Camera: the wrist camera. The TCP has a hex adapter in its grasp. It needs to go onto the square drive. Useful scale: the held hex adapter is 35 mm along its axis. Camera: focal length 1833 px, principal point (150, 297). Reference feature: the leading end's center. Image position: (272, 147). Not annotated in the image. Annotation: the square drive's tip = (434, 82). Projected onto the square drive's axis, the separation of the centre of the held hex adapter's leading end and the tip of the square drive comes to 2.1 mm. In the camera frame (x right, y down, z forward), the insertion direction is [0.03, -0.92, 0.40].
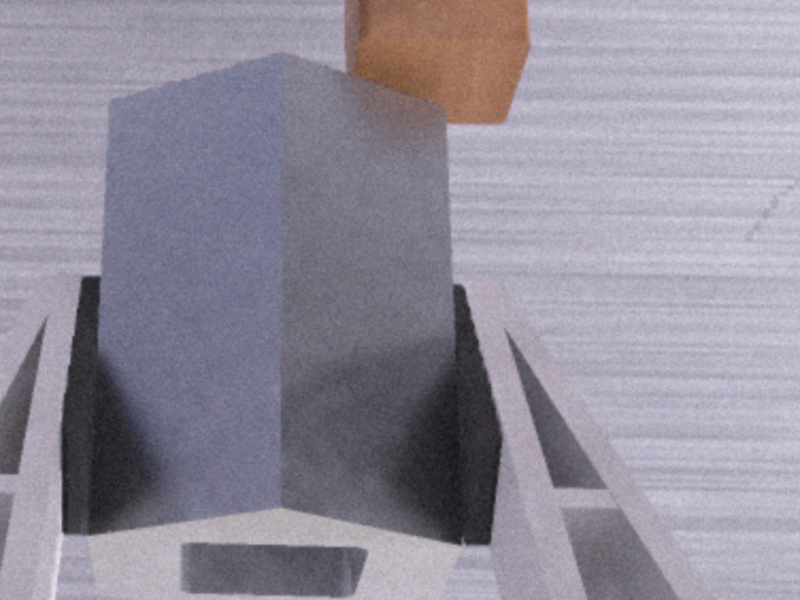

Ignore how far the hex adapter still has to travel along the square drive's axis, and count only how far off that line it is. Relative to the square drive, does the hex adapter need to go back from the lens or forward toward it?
Forward toward the lens, 5.9 mm.

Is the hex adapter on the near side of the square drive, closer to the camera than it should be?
No

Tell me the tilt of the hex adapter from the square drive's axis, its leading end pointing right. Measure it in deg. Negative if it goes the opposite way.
0

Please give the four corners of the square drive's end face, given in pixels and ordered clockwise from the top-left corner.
(359, 37), (532, 40), (504, 125), (345, 121)

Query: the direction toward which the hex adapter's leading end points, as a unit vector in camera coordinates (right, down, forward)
[0.03, -0.91, 0.41]

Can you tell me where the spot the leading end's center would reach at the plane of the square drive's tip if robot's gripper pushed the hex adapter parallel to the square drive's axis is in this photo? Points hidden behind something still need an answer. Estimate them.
(272, 124)

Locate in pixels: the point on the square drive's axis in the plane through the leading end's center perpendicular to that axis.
(435, 106)
